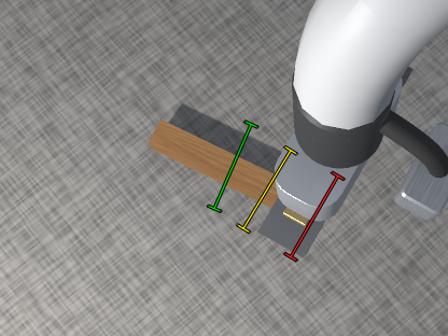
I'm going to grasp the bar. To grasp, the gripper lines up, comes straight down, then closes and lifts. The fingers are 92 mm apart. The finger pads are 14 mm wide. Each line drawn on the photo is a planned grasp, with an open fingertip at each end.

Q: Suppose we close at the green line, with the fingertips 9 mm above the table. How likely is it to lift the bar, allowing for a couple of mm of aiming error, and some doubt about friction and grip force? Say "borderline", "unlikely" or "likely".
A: likely
